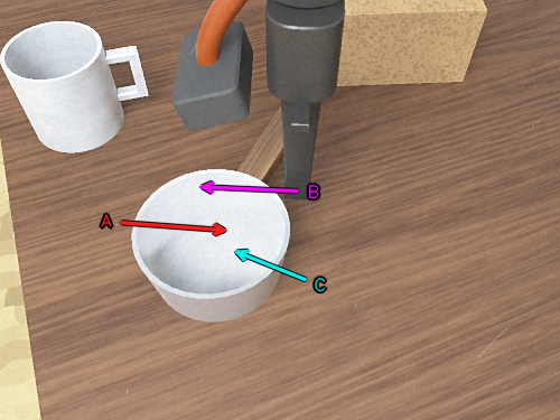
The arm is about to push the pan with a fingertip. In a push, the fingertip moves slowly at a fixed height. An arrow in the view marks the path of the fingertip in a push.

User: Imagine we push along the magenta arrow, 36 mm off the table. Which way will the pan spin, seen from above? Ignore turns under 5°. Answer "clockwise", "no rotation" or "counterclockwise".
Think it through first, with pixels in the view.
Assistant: The push goes from (297, 191) to (202, 186).
In the view, it goes mostly left.
The center of mass is at (220, 242). Projected to the push's height, it's at (218, 230).
The push's line passes above the center of mass.
Pushing left, above the center of mass, turns it counterclockwise.
Answer: counterclockwise
